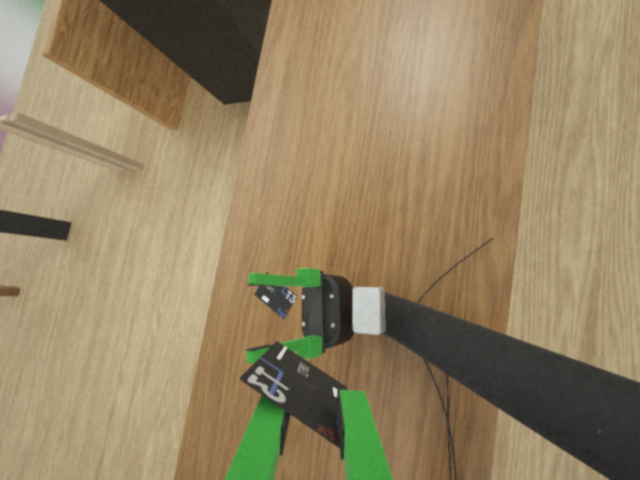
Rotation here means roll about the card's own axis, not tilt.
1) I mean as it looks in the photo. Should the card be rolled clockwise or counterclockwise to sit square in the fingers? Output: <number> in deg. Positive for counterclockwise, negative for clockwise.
28
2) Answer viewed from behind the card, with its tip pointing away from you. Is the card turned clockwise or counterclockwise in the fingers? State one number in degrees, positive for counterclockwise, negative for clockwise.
-28
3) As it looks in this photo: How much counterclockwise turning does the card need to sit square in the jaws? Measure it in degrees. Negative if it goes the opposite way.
28
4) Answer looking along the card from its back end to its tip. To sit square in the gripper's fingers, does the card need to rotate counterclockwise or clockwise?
counterclockwise
